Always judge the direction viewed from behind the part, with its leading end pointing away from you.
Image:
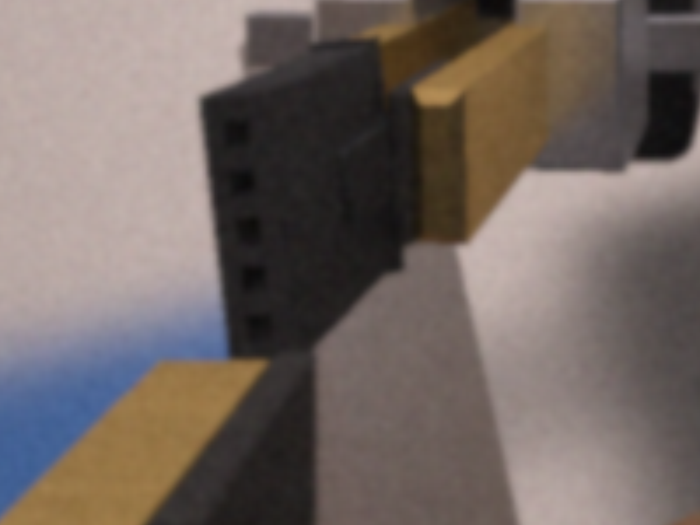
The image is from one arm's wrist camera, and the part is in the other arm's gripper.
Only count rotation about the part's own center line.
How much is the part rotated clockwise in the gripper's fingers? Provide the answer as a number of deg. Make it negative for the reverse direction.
6
